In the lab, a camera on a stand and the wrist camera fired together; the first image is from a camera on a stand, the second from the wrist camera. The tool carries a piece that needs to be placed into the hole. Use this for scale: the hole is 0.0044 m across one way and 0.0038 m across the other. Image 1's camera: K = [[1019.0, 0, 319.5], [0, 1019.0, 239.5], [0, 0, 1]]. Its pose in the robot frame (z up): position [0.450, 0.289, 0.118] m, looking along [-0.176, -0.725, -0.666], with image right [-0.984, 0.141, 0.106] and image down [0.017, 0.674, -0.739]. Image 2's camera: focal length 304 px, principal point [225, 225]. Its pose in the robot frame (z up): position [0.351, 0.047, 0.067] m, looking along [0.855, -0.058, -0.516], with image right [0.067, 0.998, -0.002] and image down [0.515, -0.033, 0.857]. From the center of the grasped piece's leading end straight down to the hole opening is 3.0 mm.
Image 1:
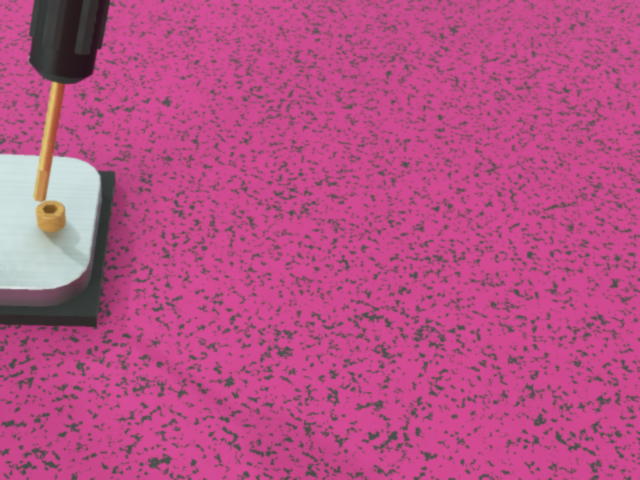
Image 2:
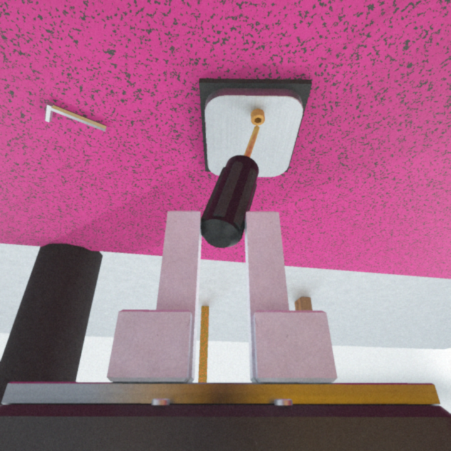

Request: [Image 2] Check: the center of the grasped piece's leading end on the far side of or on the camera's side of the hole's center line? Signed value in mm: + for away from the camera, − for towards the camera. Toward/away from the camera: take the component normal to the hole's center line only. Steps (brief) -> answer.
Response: Image 2: tip at [257, 127], hole at [258, 120]
Image 1: tip at [39, 199], hole at [50, 208]
Let g be the gap along the axis, d the offset away from image 2's camera, and s the offset to the right in image 2
s ≈ -0.9 mm
In image 2 it looks 4.1 mm out along the axis: 0.65 g + 0.76 d = 4.1
In image 1 it looks -2.8 mm across the axis (right is positive): -1.0 d - 0.02 s = -2.8
Solving: g = 3.0 mm, d = 2.8 mm
Final answer: 2.8

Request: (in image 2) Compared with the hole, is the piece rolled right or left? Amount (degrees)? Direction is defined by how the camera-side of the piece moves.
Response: Can't tell exactly from this view: probably between 14° left and 15° right. I'd look again from closer, or from another side.

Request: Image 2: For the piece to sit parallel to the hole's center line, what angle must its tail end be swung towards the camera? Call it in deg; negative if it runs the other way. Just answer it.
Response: -13

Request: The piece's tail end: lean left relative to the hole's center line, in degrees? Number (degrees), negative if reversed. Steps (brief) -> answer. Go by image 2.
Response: Tip at [257, 127]
50 mm back along its center line: [238, 180]
If it were straight, that would be at [262, 195]
The difference has a component of 21.7 px left
At about 2.0 px/mm, that's 21.7 / 2.0 = 10.8 mm
Its tail end leans asin(10.8 / 50) = 12° that way, so its tip points right
Final answer: 12
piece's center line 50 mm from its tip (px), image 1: [66, 34]
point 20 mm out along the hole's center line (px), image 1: [45, 153]
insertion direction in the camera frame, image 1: [-0.11, 0.74, 0.67]
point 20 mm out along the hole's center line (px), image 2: [259, 144]
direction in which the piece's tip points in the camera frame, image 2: [0.25, -0.72, 0.65]
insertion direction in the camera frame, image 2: [0.00, -0.86, 0.52]
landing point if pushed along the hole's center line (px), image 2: [256, 124]
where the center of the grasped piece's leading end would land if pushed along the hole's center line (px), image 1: [40, 207]

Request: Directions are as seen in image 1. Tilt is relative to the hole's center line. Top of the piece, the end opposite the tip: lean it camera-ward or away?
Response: Camera-ward
